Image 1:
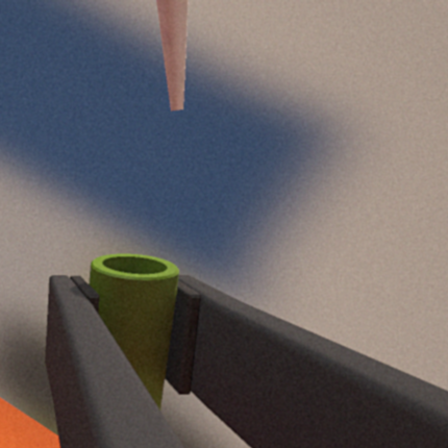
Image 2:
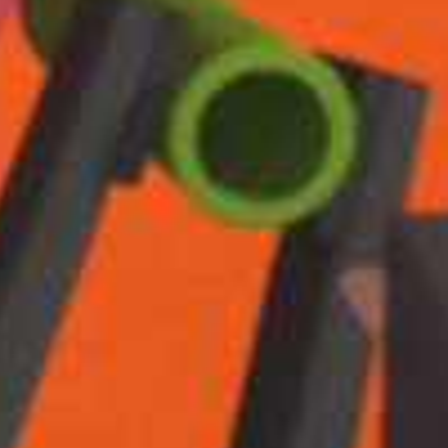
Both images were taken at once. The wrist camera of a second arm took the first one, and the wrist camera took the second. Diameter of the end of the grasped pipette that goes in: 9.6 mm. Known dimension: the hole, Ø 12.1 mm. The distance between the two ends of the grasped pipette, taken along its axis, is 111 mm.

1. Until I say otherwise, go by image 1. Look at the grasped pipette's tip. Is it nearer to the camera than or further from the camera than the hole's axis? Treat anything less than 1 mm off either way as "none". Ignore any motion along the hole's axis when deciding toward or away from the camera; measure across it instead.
Nearer
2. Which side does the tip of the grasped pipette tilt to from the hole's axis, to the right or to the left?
Right
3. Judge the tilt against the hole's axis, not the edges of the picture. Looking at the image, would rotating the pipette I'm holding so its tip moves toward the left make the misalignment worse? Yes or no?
No
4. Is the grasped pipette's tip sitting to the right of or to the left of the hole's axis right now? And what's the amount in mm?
Right, 4.2 mm
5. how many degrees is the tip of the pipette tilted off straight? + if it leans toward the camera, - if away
+4°
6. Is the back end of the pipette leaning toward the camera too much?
No
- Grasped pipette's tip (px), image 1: (177, 109)
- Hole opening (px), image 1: (134, 264)
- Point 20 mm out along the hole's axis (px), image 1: (145, 159)
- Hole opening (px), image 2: (262, 137)
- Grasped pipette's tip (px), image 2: (353, 283)
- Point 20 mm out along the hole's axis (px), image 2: (317, 183)
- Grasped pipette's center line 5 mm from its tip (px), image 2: (364, 289)
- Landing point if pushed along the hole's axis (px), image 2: (270, 206)
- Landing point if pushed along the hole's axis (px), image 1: (157, 273)
